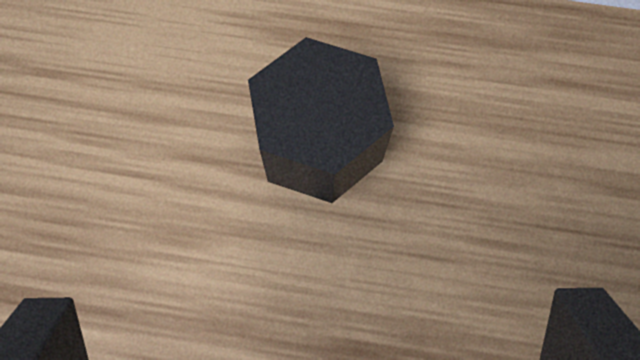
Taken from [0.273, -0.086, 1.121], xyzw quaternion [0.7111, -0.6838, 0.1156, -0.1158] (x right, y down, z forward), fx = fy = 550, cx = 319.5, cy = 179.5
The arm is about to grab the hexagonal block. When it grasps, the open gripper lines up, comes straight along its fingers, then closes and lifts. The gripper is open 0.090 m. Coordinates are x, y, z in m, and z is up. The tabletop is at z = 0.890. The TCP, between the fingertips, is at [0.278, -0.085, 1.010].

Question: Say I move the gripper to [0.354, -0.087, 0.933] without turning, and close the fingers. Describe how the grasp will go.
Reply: It slips out as the fingers close.

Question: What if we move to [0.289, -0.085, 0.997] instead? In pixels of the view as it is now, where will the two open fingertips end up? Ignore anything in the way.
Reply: [115, 292] and [518, 285]

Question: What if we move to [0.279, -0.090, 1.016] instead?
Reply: [99, 339] and [584, 329]

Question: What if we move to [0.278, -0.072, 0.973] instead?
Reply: [92, 345] and [439, 338]

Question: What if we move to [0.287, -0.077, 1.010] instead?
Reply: [47, 293] and [498, 285]
